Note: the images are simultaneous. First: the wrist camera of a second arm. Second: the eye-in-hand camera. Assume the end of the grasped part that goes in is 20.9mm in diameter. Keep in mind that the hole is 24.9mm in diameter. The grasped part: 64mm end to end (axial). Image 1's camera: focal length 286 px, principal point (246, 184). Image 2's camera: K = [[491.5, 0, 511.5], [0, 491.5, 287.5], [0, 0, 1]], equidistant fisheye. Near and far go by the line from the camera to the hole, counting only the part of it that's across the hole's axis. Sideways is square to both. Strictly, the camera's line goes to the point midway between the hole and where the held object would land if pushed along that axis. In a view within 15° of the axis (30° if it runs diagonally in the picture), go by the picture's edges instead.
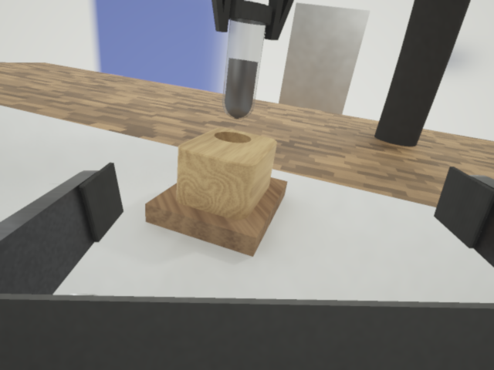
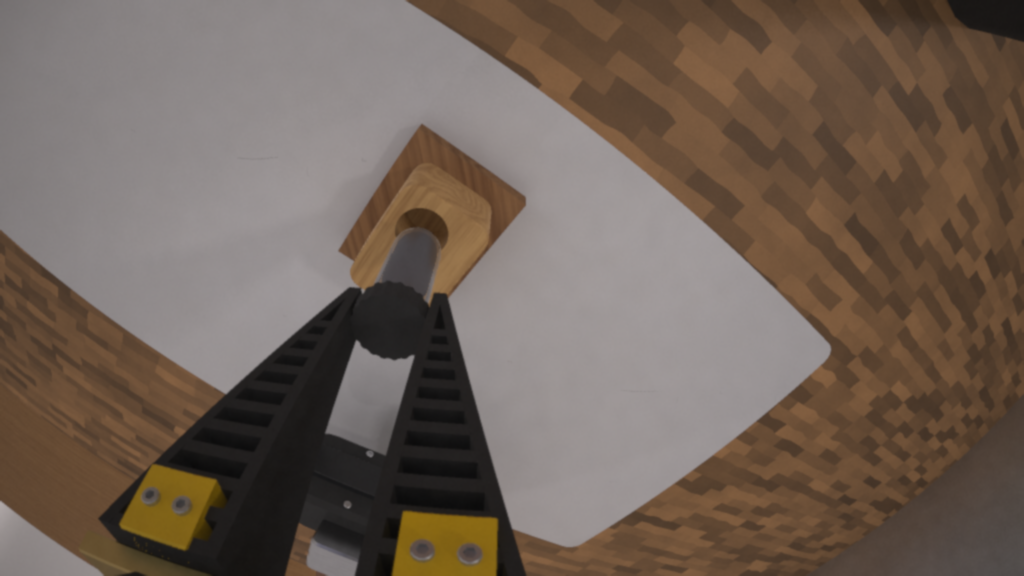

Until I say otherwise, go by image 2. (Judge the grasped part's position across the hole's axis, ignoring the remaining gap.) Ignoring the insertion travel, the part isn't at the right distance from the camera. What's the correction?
Move it farther from the camera.
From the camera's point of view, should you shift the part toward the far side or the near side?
The far side
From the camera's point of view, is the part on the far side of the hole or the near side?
The near side
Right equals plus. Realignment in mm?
-1 mm
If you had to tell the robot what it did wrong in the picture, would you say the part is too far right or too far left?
I'd say it's too far right.
